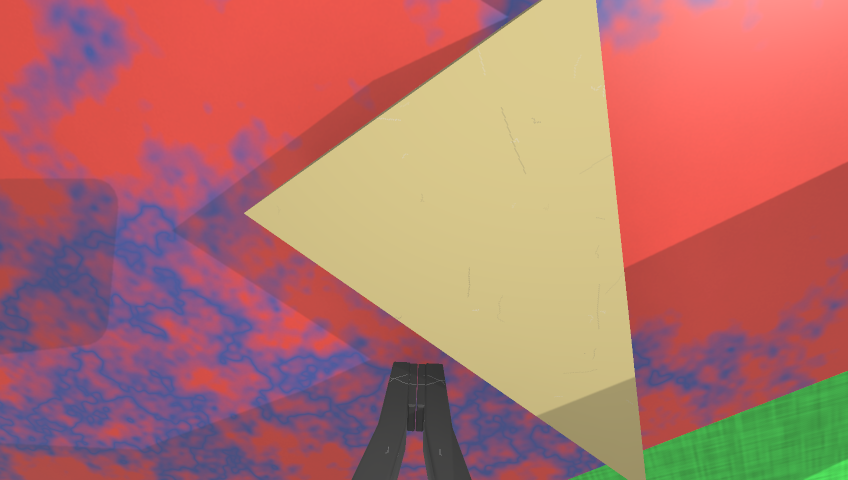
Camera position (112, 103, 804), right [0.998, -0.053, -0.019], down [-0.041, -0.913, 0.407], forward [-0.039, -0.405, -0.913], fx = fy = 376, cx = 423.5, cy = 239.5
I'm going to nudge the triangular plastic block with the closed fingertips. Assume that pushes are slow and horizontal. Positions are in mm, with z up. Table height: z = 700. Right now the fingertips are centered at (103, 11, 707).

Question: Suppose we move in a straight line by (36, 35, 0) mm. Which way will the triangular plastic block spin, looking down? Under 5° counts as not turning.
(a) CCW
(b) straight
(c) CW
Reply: a

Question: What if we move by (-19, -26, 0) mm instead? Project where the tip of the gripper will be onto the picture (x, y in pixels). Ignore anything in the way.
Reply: (370, 431)
